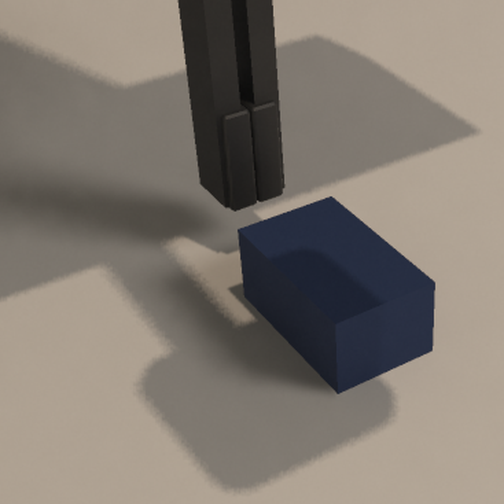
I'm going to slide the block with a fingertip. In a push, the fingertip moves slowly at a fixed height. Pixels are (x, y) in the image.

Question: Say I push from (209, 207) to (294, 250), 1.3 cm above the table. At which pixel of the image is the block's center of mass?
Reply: (334, 289)

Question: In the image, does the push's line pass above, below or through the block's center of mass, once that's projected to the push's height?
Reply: Through it

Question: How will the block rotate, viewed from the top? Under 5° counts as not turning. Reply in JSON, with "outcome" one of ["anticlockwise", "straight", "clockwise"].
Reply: {"outcome": "straight"}
